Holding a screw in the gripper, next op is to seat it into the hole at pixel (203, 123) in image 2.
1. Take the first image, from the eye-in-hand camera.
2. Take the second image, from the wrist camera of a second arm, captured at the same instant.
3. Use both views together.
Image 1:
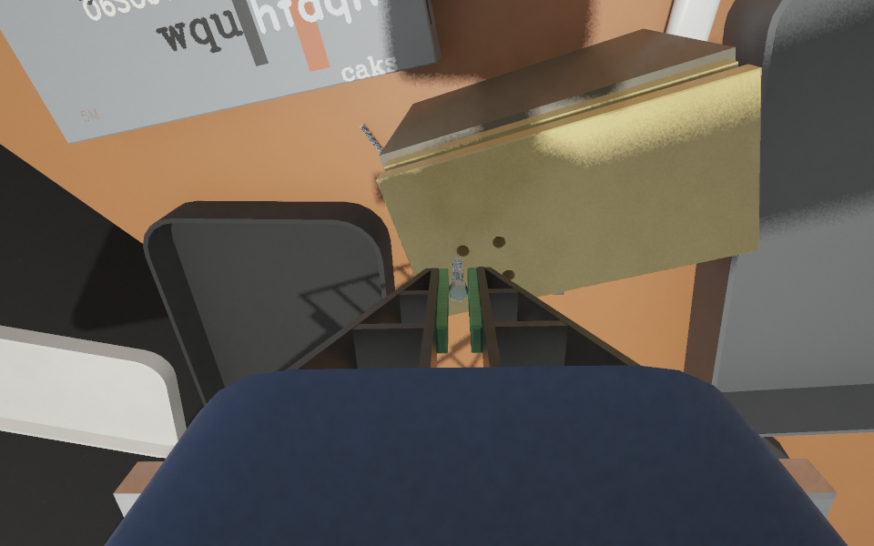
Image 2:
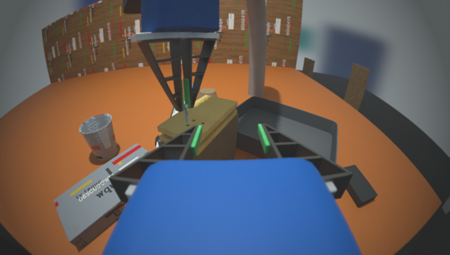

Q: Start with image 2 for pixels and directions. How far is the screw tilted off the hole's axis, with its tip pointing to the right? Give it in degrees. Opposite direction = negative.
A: 0.6
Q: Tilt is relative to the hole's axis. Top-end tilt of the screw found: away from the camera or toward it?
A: The top end is tilted 6.3° away from the camera.
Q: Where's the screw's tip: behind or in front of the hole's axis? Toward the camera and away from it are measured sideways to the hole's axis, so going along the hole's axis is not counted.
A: in front
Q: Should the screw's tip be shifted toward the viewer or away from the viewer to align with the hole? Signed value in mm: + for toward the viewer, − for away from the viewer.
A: -4.1
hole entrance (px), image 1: (508, 275)
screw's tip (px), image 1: (457, 262)
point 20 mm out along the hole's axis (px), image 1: (511, 313)
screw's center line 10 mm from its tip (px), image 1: (457, 277)
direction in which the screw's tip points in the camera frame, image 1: [0.03, -0.43, 0.90]
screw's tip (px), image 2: (187, 123)
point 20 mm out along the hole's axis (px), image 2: (202, 105)
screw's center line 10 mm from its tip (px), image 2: (186, 113)
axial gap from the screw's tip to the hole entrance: 3.8 mm
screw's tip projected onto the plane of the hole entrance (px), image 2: (187, 126)
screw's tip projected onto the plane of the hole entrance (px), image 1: (458, 256)
